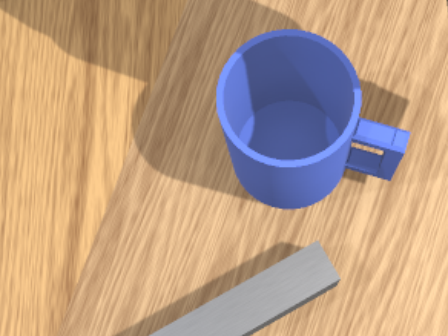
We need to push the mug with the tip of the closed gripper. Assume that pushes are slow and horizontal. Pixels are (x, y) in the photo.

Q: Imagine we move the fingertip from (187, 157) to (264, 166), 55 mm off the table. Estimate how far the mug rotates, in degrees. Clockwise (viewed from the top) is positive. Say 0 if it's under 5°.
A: -24

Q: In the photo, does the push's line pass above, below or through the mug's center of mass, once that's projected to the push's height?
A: Below it

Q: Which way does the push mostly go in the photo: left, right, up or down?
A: right
